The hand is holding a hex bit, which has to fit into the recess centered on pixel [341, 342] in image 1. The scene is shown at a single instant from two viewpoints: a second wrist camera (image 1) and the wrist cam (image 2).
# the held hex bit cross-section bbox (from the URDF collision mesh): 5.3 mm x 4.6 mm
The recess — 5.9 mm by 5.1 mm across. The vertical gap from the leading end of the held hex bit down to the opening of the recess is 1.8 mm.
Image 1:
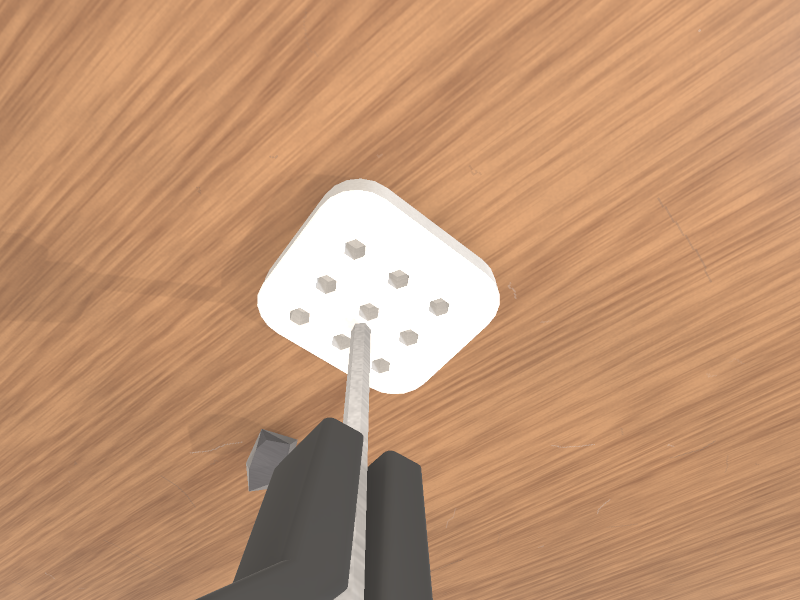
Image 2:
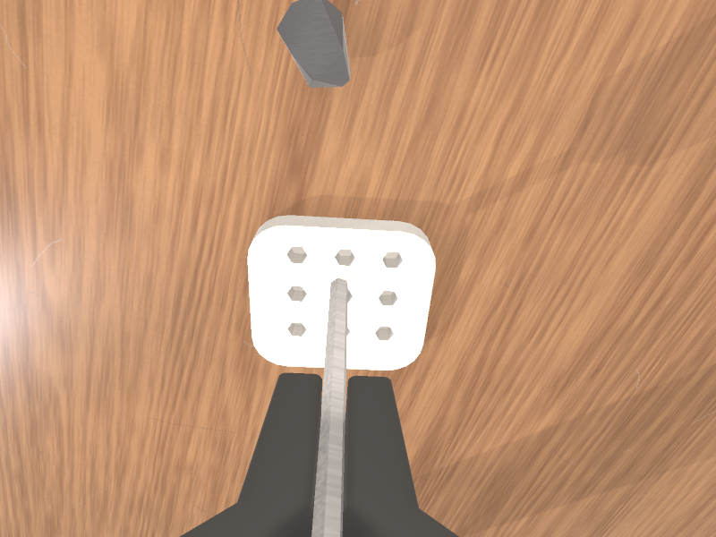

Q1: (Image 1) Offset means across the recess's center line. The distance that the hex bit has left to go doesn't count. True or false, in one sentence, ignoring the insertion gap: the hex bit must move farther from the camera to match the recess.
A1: True, it must move farther from the camera.
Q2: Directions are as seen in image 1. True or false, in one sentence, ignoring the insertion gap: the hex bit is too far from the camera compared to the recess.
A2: False, it is not too far from the camera.
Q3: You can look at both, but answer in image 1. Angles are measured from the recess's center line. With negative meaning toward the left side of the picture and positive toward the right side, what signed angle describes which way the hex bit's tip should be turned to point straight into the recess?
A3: +2°
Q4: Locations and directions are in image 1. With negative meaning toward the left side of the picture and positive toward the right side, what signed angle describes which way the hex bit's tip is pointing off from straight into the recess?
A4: -2°
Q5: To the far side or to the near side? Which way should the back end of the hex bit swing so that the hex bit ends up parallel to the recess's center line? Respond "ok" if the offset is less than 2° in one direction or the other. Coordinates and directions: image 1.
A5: far side
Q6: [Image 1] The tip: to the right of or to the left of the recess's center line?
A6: right
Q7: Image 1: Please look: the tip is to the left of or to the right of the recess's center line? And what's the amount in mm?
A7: 4.7 mm right
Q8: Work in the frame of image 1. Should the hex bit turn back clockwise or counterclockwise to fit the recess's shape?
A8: counterclockwise
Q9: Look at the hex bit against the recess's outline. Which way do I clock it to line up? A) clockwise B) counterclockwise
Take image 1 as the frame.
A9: B
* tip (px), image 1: [361, 329]
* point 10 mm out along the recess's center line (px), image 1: [337, 365]
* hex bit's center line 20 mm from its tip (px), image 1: [358, 374]
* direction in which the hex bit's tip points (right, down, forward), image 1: [-0.04, -0.47, 0.88]
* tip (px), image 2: [339, 284]
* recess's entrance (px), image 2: [344, 257]
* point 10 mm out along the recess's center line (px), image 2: [344, 274]
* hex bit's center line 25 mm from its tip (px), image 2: [336, 343]
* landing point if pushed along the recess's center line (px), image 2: [339, 281]
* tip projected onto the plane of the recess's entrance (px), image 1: [361, 325]
